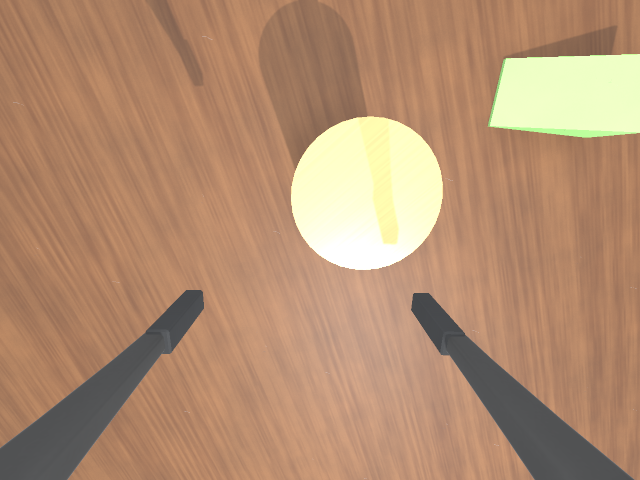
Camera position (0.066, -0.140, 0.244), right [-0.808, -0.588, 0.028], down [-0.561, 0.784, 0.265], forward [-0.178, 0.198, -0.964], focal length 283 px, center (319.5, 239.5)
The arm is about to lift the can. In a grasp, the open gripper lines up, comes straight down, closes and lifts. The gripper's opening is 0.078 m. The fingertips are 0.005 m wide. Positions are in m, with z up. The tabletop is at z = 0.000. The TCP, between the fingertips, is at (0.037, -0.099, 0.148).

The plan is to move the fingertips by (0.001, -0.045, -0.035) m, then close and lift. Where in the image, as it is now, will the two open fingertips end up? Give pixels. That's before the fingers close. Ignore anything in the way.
(279, 188) and (446, 192)

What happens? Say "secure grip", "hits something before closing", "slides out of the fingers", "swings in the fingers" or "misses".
secure grip

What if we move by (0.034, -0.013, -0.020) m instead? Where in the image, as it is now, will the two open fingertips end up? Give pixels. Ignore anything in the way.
(164, 210) and (353, 214)

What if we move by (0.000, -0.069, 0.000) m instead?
(312, 141) and (546, 148)
